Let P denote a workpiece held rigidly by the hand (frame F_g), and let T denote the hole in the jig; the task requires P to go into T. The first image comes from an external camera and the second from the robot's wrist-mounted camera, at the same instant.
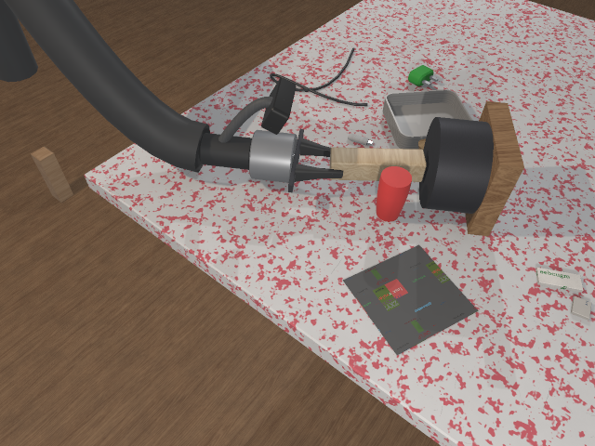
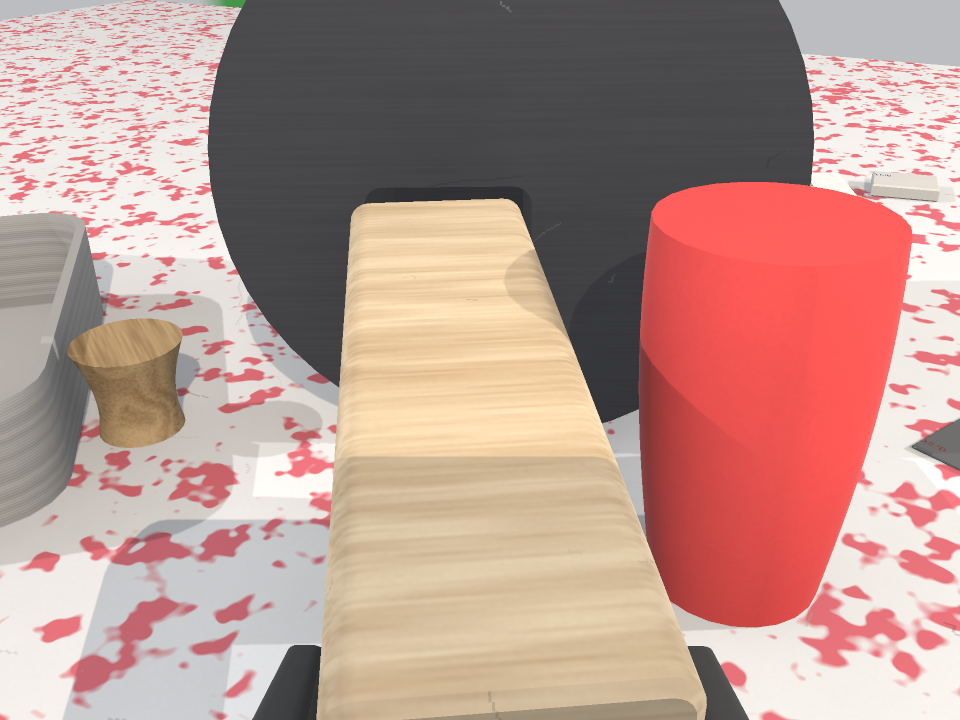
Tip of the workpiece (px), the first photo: (422, 165)
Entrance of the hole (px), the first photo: (425, 166)
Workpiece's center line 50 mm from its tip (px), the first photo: (385, 164)
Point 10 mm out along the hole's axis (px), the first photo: (418, 165)
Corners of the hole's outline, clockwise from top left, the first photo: (427, 149), (429, 165), (423, 184), (422, 167)
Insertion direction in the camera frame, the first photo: [0.99, 0.12, -0.07]
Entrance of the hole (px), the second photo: (449, 266)
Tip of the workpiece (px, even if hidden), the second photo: (437, 277)
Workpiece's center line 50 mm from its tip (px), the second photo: (454, 402)
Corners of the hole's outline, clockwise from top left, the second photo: (362, 187), (532, 186), (530, 338), (373, 339)
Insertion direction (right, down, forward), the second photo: [0.01, -0.46, 0.89]
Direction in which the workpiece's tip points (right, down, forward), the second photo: [-0.10, -0.47, 0.88]
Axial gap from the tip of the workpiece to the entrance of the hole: 3.8 mm
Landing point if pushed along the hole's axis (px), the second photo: (438, 270)
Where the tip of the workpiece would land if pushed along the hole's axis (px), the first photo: (425, 166)

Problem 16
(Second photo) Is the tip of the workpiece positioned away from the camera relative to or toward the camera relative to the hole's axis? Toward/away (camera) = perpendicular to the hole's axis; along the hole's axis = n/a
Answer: Away

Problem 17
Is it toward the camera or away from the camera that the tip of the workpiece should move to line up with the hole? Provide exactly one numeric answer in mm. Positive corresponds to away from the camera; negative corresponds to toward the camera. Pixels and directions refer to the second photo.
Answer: -1.3

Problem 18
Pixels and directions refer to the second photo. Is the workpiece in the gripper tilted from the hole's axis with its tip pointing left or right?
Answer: Left

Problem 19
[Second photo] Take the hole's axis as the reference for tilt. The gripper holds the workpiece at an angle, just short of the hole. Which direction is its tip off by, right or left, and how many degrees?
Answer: Left, 6 degrees
